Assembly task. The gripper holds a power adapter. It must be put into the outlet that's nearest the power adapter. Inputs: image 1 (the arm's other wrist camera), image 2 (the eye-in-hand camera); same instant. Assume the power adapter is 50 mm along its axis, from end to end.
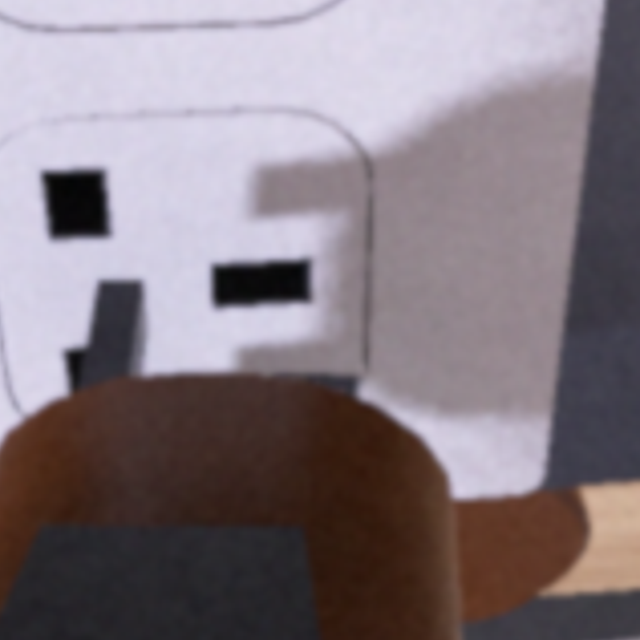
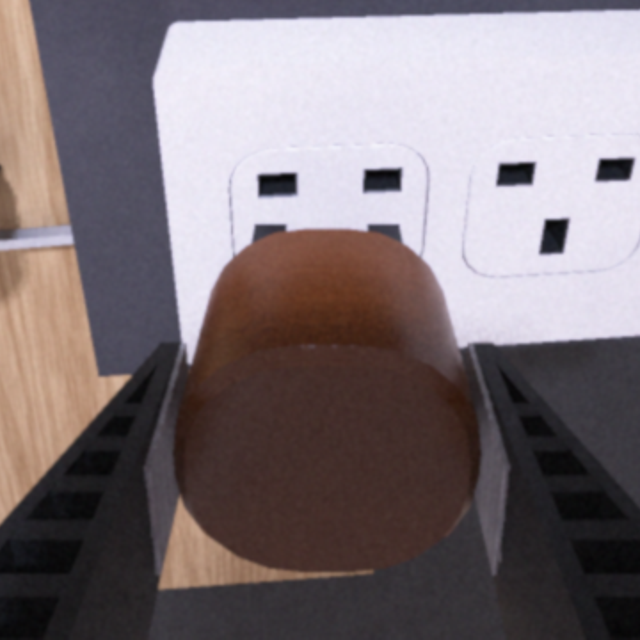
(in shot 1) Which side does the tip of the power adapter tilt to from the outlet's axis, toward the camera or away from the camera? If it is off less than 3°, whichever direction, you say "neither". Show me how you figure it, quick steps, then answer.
If it were straight, the power adapter would be seen about 43° from end-on
It's seen about 49° from end-on
Its tail end leans 49 - 43 = 6° away from the camera, so its tip points toward the camera
Answer: toward

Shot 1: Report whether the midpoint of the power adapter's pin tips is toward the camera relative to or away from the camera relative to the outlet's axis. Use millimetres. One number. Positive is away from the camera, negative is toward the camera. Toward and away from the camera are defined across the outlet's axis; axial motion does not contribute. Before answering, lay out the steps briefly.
Shot 1: tip at [235, 382], outlet at [185, 288]
Shot 2: tip at [327, 273], outlet at [330, 220]
Let g be the gap along the axis, d the offset away from shot 1's camera, and s the offset to the right in shot 1
s ≈ 4.2 mm
In shot 1 it looks 9.1 mm out along the axis: 0.64 g + 0.77 d - 0.02 s = 9.1
In shot 2 it looks -2.4 mm across the axis (right is positive): -0.99 d - 0.14 s = -2.4
Solving: g = 12.1 mm, d = 1.8 mm
Answer: 1.8

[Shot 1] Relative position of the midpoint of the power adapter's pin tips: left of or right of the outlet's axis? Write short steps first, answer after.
Tip at [235, 382], outlet at [185, 288]
Gap along the axis ≈ 12.1 mm
Pushed straight in, it lands at [228, 299]
Its miss has a component of 42.8 px right
Scale that way ≈ 10.18 px/mm
Offset = 42.8 / 10.18 = 4.2 mm
Answer: right

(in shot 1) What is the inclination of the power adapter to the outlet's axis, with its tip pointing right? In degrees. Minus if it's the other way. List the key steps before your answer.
Tip at [235, 382]
10 mm back along its center line: [228, 467]
If it were straight, that would be at [241, 459]
The difference has a component of 13.2 px left
At about 11.28 px/mm, that's 13.2 / 11.28 = 1.2 mm
Its tail end leans asin(1.2 / 10) = 7° that way, so its tip points right
Answer: 7

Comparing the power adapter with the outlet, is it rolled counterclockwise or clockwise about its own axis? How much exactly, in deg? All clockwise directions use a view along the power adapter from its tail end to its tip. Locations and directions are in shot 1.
0°

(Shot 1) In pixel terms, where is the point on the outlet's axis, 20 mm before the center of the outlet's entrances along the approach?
[191, 432]

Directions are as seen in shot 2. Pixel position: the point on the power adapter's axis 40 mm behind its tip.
[327, 422]

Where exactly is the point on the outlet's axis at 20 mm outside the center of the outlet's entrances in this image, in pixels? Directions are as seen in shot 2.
[340, 282]

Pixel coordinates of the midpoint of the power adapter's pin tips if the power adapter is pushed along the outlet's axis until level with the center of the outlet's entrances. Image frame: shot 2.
[321, 237]
